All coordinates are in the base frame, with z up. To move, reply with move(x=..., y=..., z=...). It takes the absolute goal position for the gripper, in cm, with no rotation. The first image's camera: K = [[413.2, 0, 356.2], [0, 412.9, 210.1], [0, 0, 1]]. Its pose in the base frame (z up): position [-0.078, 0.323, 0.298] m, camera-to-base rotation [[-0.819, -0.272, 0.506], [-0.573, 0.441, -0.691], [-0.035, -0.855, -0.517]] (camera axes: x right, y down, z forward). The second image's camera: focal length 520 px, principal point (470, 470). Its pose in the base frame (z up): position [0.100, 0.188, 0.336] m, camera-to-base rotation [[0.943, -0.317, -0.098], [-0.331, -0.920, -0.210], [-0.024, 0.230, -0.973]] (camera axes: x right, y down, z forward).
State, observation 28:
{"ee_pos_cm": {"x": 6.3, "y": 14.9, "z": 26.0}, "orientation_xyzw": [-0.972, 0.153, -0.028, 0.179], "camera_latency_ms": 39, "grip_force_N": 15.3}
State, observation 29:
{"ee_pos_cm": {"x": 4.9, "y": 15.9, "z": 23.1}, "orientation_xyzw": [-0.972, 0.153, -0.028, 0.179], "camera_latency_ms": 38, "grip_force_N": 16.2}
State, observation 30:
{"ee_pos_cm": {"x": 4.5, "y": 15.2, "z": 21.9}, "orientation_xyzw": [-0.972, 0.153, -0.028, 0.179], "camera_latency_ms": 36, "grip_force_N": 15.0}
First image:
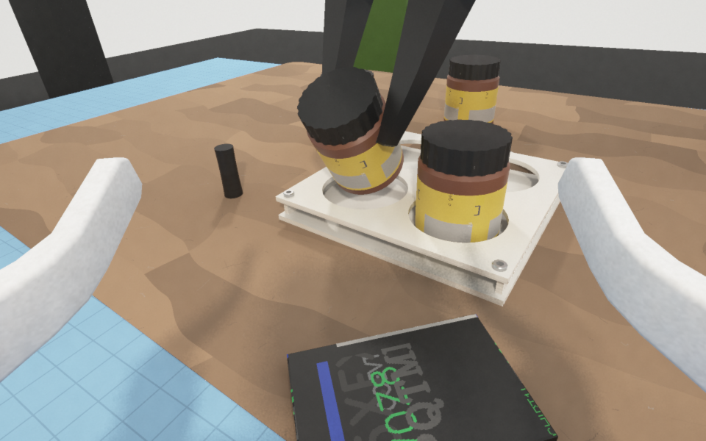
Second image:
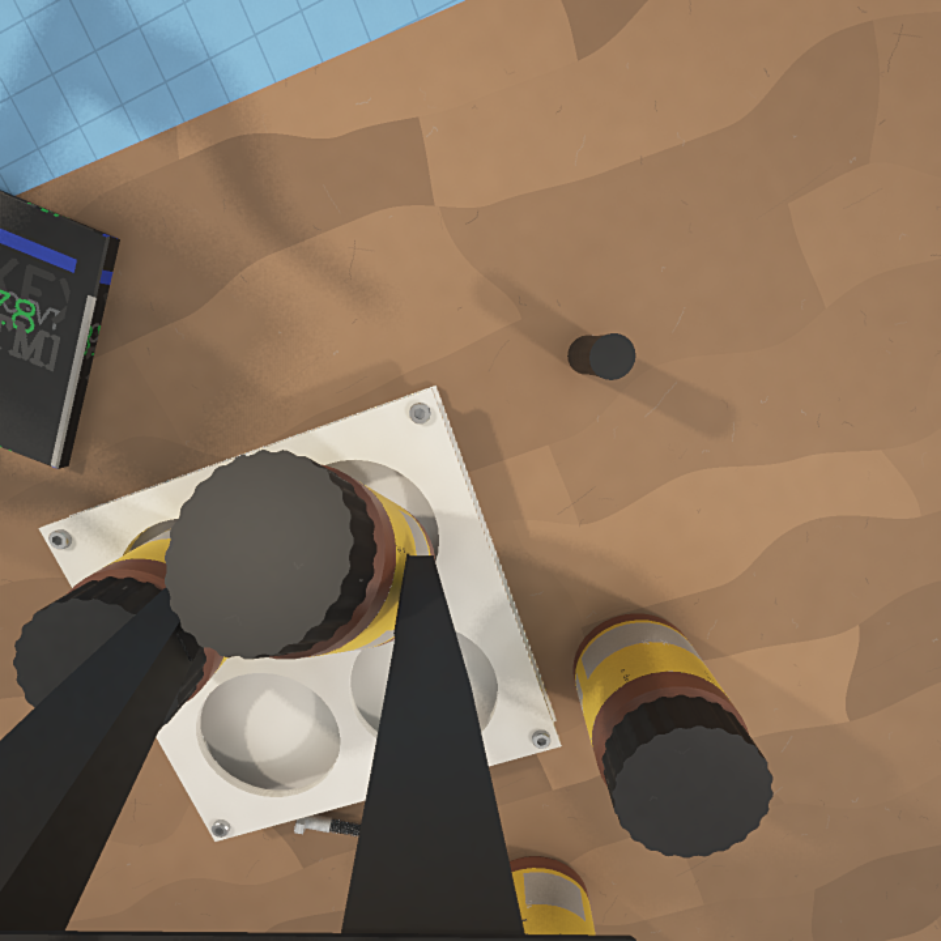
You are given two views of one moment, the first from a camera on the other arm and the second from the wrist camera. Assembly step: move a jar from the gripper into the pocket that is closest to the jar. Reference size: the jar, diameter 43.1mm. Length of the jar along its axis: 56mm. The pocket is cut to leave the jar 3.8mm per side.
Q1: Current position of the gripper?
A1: {"x": 4.5, "y": 15.2, "z": 21.9}

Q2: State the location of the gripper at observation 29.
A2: {"x": 4.9, "y": 15.9, "z": 23.1}

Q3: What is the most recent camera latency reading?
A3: 36 ms
